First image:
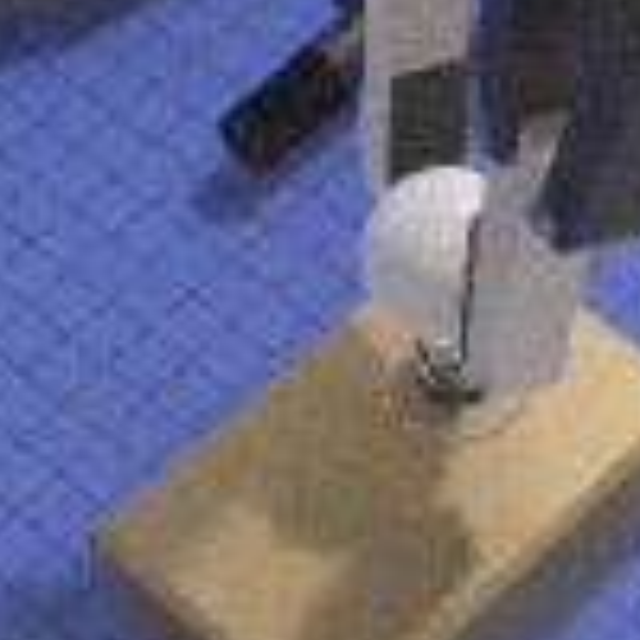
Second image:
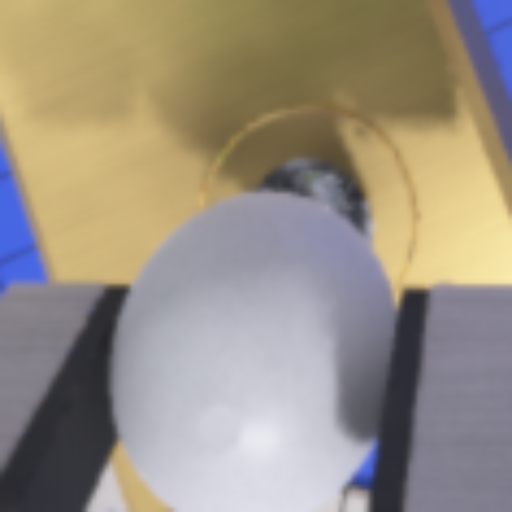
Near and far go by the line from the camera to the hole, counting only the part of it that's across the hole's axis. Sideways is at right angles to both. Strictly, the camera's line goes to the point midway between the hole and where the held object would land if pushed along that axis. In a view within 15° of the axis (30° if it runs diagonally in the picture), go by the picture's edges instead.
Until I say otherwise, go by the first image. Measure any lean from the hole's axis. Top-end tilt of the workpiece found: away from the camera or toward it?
The top end is tilted 2° toward the camera.
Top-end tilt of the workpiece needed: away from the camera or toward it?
The top end needs tilting 2° away from the camera.
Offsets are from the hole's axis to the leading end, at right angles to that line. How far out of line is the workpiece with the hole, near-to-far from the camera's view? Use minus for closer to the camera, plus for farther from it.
+1.4 mm
